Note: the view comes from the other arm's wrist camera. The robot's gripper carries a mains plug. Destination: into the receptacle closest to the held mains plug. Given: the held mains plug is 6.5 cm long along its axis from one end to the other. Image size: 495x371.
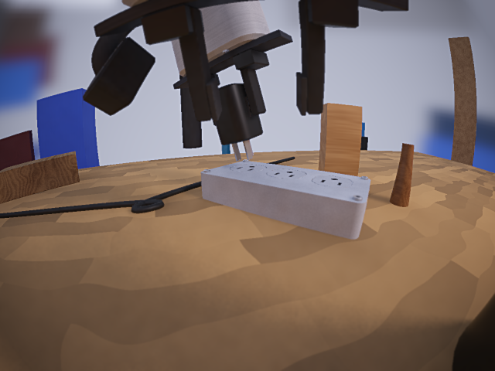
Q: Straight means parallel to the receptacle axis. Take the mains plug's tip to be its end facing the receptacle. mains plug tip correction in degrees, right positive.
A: -14
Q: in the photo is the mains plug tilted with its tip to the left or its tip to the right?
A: right
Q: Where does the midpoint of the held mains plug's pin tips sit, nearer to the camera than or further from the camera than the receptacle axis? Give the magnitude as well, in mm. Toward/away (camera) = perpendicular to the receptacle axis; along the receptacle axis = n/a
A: Hard to tell from this view: somewhere between 9.0 mm nearer and 10.0 mm further. A closer look or another angle would help.
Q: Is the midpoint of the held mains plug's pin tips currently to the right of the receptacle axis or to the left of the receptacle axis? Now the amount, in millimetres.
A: left, 0.5 mm
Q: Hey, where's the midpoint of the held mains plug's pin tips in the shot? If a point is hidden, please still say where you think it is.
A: (247, 157)
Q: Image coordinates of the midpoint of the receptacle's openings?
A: (248, 167)
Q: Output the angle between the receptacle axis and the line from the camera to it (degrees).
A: 78°
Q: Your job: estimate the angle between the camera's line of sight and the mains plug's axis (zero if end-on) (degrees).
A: 80°
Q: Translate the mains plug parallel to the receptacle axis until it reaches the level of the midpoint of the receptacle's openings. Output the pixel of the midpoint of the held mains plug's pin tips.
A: (247, 168)
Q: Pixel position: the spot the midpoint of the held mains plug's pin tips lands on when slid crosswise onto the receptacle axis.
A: (248, 157)
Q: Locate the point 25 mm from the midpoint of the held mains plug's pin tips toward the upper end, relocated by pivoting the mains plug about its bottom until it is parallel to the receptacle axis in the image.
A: (247, 130)
